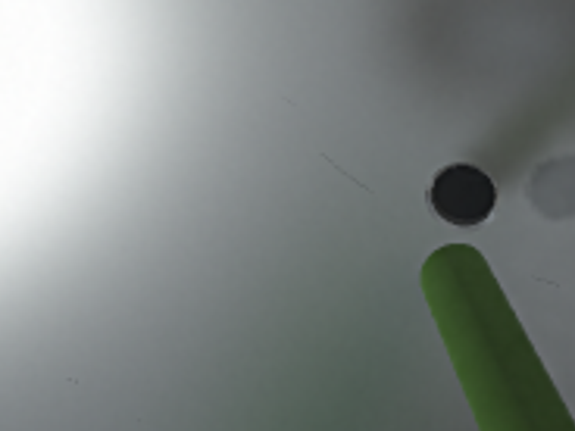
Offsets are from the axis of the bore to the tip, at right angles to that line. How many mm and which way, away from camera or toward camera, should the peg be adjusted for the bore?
3 mm toward the camera.
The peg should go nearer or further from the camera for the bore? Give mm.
Nearer, 3 mm.
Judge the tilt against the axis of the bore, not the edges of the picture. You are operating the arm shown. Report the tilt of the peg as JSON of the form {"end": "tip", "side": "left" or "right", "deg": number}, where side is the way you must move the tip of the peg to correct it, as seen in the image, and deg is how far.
{"end": "tip", "side": "right", "deg": 18}
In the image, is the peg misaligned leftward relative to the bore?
No
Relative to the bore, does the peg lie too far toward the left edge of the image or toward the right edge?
It lies too far toward the right edge.
